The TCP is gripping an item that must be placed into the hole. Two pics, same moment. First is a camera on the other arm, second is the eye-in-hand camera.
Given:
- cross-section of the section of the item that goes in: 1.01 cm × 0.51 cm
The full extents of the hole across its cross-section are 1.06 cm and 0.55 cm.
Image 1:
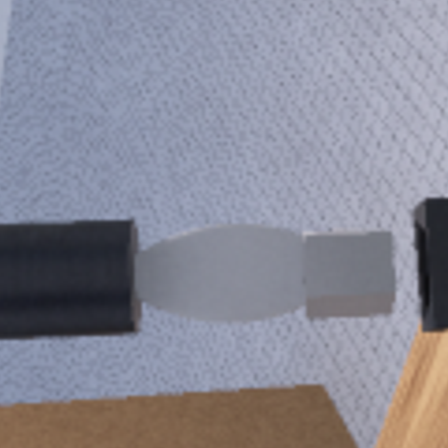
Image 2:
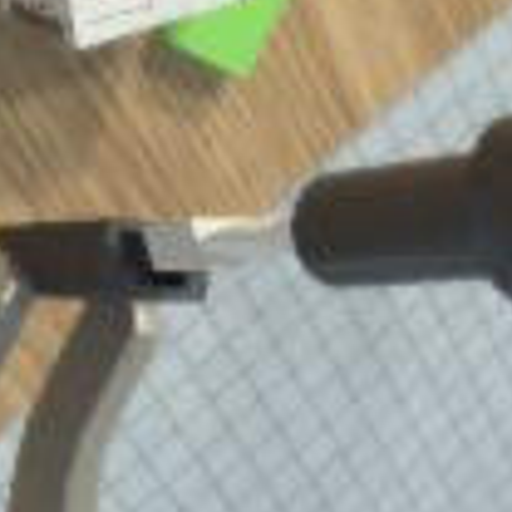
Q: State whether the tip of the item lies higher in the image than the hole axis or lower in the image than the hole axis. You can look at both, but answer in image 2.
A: Higher

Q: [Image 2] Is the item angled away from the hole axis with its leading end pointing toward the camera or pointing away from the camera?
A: Toward

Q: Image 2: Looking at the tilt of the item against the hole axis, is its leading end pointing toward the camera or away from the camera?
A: Toward

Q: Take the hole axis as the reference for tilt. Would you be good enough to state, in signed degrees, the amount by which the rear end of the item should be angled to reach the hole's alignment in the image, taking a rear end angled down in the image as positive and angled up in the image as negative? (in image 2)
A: +2.5°

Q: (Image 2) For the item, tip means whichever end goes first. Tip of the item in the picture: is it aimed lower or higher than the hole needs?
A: lower
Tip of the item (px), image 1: [392, 266]
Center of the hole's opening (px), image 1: [423, 267]
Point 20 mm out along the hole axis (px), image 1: [240, 279]
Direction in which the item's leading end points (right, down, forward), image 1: [0.99, -0.04, 0.10]
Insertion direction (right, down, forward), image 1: [0.99, -0.06, 0.15]
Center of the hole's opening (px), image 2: [158, 260]
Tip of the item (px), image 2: [177, 247]
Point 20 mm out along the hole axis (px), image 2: [261, 258]
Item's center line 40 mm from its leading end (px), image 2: [419, 221]
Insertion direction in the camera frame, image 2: [-0.64, 0.04, 0.77]
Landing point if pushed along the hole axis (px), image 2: [162, 248]
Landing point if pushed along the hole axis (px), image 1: [420, 265]
